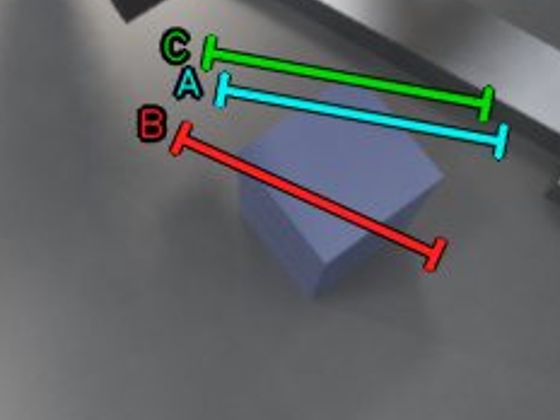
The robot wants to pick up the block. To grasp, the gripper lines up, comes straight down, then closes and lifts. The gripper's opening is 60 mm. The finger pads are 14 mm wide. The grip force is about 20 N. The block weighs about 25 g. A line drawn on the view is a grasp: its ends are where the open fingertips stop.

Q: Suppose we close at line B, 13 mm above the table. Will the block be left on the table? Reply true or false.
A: false
